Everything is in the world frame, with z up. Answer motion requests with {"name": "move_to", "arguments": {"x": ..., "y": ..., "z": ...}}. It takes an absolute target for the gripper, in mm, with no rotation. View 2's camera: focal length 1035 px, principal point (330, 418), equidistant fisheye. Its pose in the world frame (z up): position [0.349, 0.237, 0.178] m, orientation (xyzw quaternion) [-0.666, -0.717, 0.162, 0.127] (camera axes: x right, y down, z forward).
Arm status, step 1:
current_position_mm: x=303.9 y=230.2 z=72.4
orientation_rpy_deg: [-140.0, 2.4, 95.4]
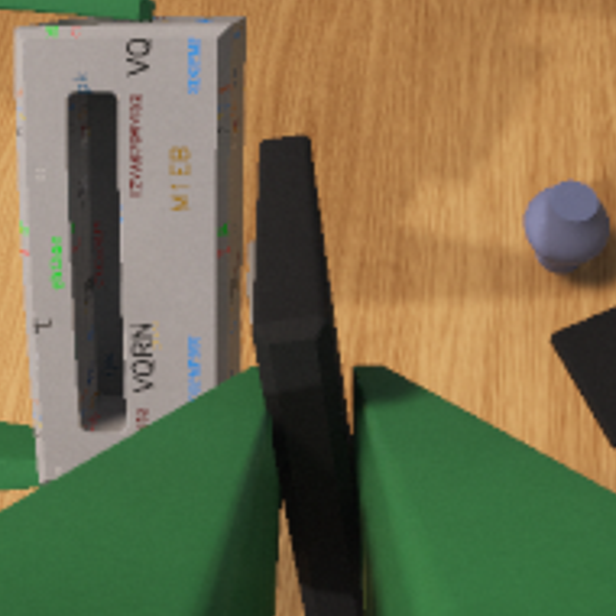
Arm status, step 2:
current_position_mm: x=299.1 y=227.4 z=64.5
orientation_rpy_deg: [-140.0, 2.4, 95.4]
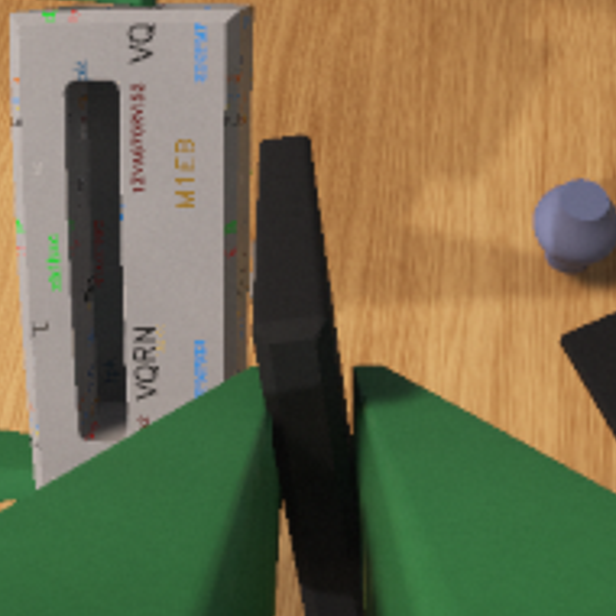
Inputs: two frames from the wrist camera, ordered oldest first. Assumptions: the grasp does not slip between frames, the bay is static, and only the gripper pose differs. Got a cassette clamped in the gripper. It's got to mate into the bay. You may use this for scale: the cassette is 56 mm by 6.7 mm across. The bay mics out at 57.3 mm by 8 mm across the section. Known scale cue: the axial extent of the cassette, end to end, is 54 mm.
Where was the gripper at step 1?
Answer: x=303.9 y=230.2 z=72.4
